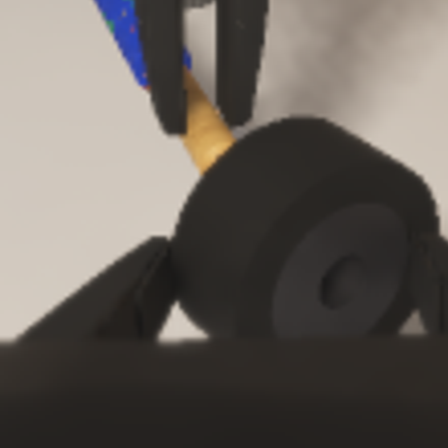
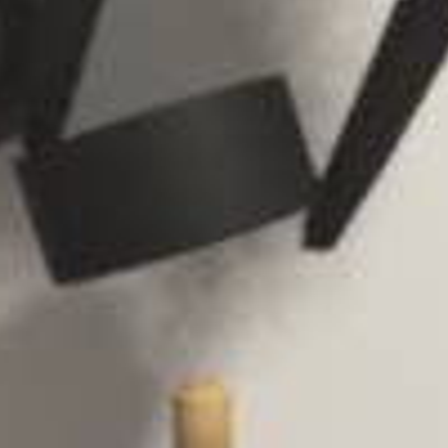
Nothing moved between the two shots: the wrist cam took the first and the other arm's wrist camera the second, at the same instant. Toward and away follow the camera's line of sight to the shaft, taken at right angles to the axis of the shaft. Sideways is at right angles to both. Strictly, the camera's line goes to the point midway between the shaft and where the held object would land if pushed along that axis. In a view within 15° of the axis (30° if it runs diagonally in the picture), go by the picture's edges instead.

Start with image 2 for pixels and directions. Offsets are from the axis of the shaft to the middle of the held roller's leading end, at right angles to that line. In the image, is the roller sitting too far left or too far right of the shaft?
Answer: Left
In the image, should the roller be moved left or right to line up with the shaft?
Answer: Right
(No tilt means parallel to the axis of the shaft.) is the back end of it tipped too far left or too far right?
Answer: left
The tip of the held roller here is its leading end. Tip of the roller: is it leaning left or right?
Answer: Right.
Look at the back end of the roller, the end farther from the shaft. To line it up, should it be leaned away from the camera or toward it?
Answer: Toward it
